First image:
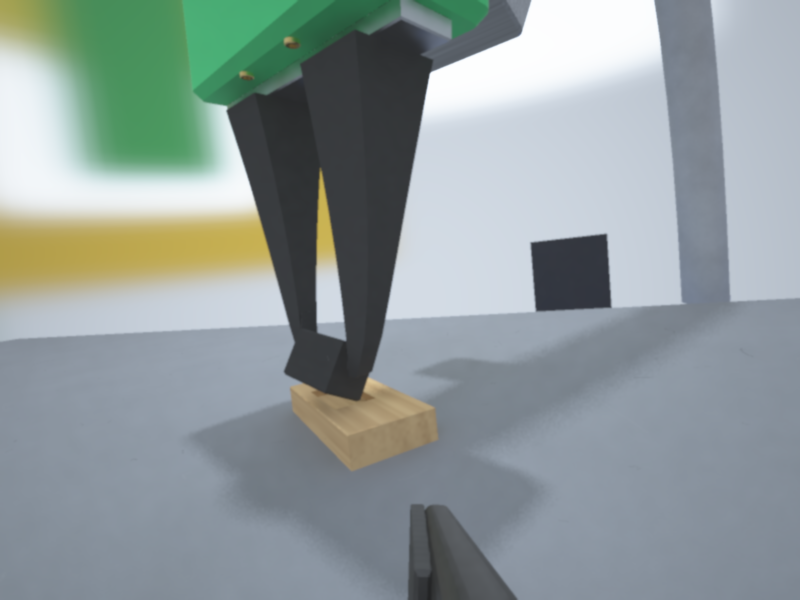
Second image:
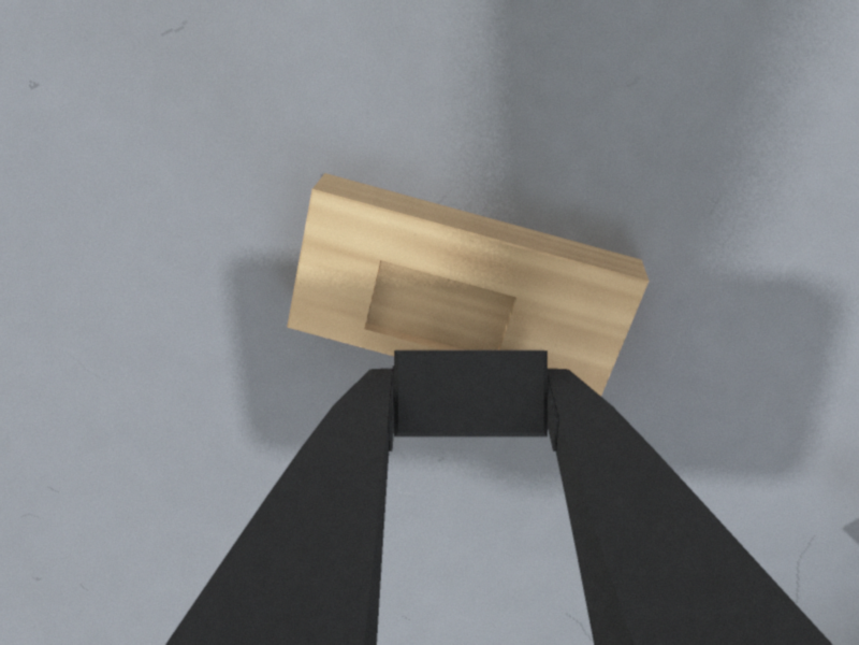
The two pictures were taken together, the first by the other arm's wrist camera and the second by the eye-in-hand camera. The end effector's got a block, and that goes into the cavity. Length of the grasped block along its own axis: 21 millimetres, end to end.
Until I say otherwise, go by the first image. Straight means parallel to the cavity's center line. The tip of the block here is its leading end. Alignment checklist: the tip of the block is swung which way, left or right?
left
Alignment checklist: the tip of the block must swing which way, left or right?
right
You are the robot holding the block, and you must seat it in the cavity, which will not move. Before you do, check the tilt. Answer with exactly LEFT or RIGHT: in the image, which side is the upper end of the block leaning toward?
RIGHT
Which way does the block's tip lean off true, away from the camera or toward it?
Toward
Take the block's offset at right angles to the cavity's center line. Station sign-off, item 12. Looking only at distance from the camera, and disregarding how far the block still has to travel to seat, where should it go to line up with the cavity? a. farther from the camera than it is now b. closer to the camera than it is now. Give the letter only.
a
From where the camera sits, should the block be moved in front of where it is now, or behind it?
behind
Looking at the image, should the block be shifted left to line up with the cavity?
No
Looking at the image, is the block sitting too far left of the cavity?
Yes
